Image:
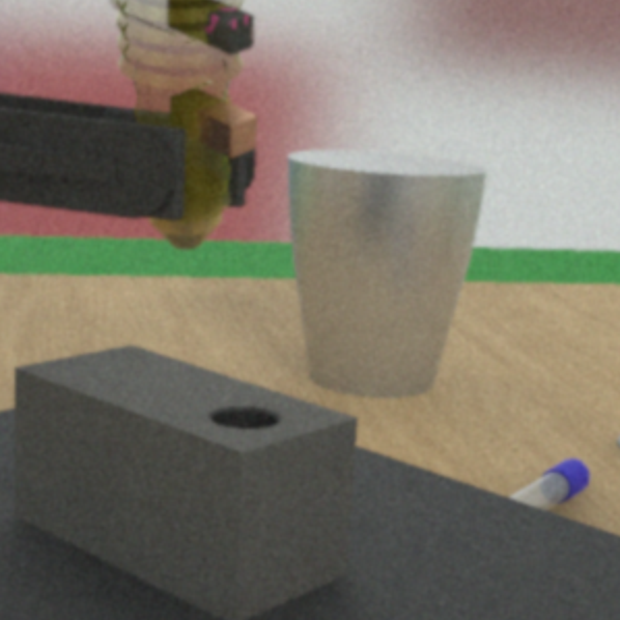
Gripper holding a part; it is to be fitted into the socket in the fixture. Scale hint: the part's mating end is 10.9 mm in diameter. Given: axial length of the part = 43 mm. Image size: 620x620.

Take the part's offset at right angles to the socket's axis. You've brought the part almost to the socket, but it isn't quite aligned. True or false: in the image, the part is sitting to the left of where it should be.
True
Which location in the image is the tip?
(185, 241)
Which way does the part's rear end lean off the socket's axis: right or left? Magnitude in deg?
left, 2.4 degrees
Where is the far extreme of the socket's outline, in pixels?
(244, 407)
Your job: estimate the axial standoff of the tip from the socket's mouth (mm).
30 mm
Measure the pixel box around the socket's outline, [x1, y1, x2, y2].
[211, 407, 278, 428]
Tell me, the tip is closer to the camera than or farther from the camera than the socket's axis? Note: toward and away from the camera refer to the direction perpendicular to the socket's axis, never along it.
closer
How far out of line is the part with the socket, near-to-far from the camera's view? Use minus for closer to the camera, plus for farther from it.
-7 mm
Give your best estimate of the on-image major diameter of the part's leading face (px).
31 px
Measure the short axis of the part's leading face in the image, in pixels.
16 px
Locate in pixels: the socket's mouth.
(244, 417)
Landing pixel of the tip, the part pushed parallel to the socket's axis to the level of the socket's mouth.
(179, 428)
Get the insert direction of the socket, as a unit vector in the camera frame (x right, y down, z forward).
[-0.07, 0.97, 0.23]
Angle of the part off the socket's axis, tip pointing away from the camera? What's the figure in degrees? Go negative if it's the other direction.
21.6
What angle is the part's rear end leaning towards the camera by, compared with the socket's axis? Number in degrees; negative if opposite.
21.6
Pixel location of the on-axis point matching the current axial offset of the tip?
(253, 237)
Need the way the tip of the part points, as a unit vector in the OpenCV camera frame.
[-0.06, 0.81, 0.58]
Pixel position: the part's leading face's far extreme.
(186, 233)
